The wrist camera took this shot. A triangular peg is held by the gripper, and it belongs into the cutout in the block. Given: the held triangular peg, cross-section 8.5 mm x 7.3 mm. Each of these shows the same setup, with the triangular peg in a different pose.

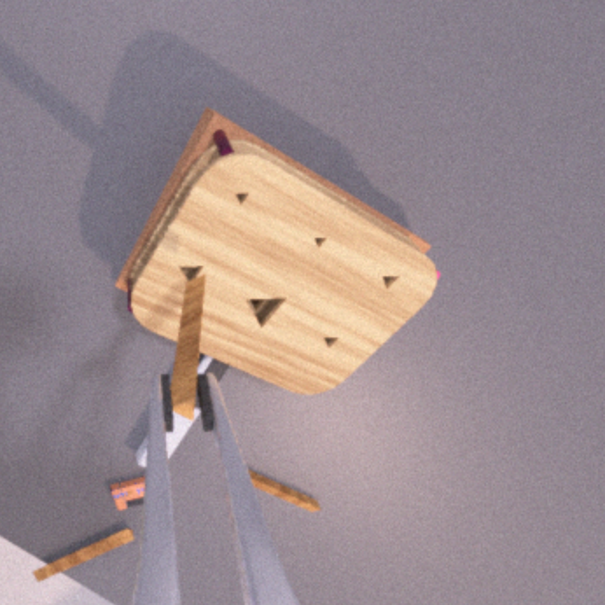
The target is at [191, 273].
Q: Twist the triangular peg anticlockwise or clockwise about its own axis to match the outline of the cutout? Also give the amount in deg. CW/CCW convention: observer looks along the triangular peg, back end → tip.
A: clockwise, 29.6 deg

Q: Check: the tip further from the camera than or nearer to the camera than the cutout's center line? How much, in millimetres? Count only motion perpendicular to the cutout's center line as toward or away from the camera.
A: nearer, 2.5 mm

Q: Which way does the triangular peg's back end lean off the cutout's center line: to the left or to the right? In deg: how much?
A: left, 8.3 deg

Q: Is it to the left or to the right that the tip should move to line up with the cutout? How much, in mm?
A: left, 2.2 mm
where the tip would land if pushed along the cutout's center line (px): [195, 266]
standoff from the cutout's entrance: 12.9 mm

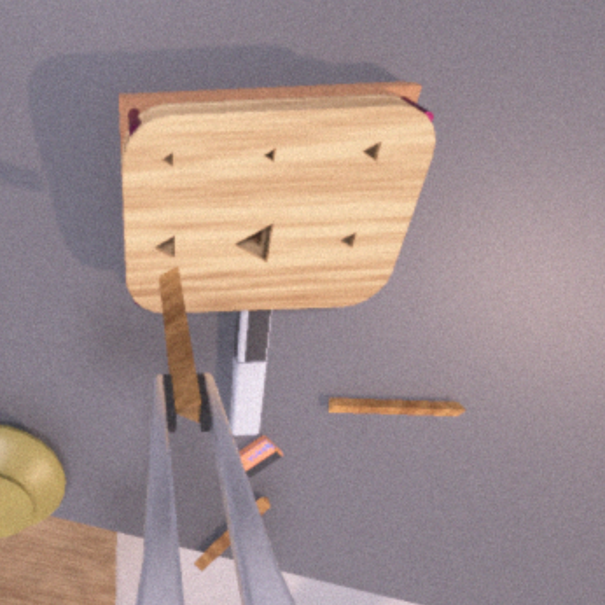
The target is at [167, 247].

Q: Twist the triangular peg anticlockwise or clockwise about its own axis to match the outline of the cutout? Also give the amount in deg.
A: 0.0 deg

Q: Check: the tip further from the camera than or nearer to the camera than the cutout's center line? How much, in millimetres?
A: 0.0 mm

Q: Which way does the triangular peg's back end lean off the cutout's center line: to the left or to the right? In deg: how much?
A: 0.0 deg

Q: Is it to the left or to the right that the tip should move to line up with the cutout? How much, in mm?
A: 0.0 mm
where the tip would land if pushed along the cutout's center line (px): [167, 247]
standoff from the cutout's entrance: 23.0 mm

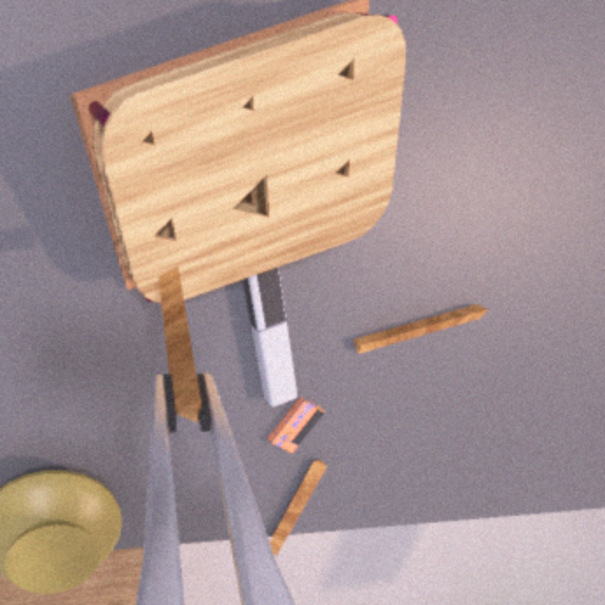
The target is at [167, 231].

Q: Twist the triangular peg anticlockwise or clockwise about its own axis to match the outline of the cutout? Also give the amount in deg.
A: anticlockwise, 12.8 deg

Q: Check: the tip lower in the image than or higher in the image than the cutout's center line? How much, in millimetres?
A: lower, 10.9 mm

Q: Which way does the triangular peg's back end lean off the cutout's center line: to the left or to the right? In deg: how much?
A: left, 13.7 deg

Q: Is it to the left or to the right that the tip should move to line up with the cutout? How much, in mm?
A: right, 2.9 mm
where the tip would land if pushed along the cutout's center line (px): [159, 258]
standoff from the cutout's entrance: 15.4 mm

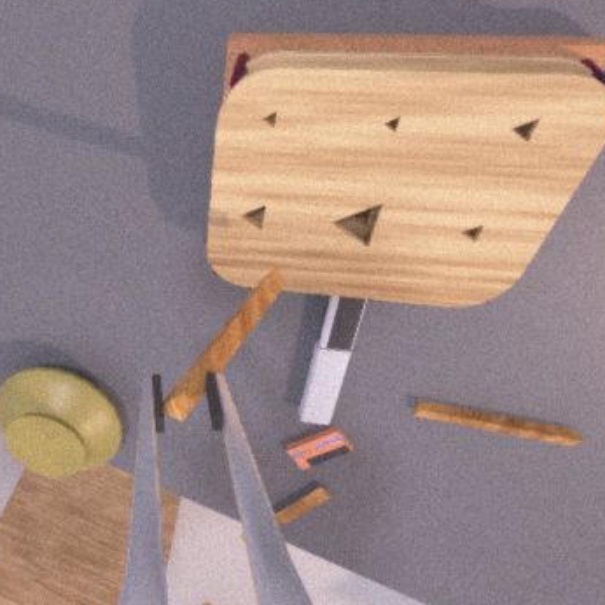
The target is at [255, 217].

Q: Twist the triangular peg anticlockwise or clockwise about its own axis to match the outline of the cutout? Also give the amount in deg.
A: clockwise, 27.0 deg

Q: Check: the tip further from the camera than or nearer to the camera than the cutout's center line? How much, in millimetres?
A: further, 9.7 mm

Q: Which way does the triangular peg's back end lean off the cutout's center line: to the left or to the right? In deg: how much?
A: left, 20.1 deg

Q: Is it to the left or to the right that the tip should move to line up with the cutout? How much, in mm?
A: left, 9.4 mm
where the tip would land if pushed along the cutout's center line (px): [278, 240]
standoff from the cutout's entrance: 22.6 mm

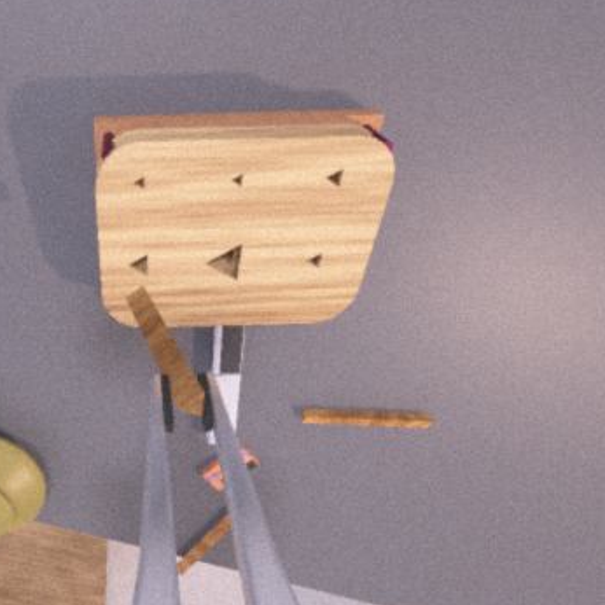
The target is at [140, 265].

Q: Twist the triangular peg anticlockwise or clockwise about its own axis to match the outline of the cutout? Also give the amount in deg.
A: clockwise, 0.8 deg

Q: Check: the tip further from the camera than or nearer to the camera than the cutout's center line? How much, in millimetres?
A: nearer, 1.4 mm

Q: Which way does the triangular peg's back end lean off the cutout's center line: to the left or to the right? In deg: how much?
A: right, 11.1 deg

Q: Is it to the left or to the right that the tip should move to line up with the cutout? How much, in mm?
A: right, 2.1 mm
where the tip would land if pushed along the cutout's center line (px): [135, 262]
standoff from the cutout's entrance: 26.5 mm

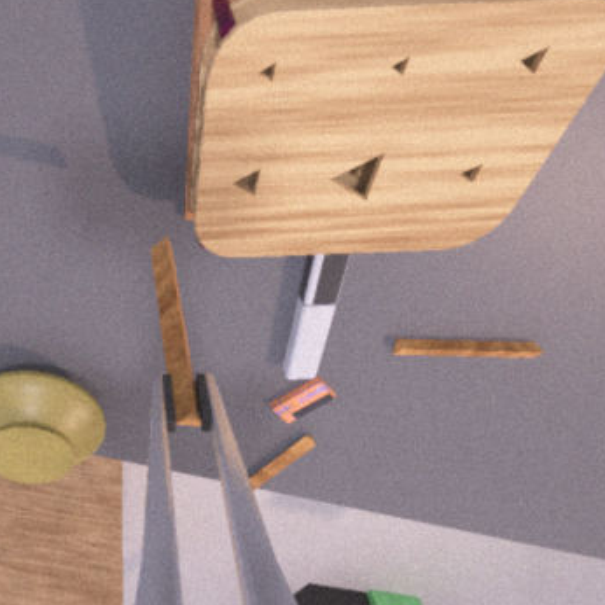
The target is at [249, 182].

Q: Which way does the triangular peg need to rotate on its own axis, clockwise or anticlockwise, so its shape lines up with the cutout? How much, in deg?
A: clockwise, 15.7 deg

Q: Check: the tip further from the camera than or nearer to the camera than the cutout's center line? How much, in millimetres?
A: further, 11.2 mm

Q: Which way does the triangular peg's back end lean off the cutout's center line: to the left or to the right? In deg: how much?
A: right, 2.5 deg

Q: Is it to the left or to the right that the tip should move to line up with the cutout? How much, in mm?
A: right, 32.8 mm
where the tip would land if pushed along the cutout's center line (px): [162, 230]
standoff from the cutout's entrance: 8.1 mm
